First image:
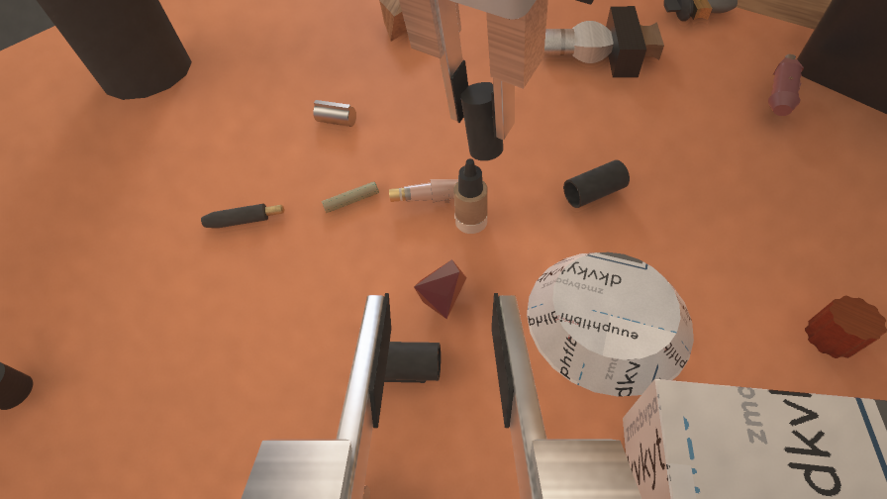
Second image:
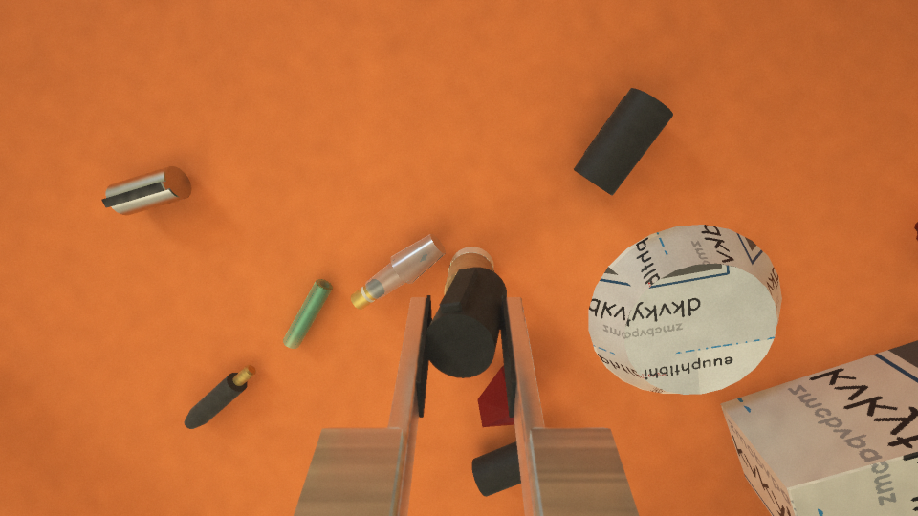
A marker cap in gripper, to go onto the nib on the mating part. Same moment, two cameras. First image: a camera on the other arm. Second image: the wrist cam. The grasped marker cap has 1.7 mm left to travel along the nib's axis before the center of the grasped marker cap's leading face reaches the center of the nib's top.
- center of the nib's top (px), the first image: (470, 161)
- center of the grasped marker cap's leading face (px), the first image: (486, 150)
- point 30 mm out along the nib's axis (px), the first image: (468, 112)
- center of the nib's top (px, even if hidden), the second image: (466, 318)
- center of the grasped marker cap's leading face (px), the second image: (479, 293)
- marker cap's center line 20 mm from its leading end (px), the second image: (468, 322)
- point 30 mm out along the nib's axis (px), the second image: (459, 370)
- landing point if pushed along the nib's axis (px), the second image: (479, 290)
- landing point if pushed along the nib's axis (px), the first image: (486, 152)

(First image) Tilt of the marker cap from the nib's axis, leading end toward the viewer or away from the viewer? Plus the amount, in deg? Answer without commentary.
3.3° toward

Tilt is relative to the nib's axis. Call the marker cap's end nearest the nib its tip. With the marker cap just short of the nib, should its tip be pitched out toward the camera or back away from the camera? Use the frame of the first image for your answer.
Back away from the camera

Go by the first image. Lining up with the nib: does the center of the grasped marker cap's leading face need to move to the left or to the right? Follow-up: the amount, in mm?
8.4 mm left

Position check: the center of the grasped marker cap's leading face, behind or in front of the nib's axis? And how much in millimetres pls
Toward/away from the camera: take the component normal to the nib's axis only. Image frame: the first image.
6.2 mm behind

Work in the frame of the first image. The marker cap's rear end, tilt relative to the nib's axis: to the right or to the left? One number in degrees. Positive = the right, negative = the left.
-6.2

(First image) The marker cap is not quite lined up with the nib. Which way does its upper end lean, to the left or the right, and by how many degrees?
To the left, 6.2°
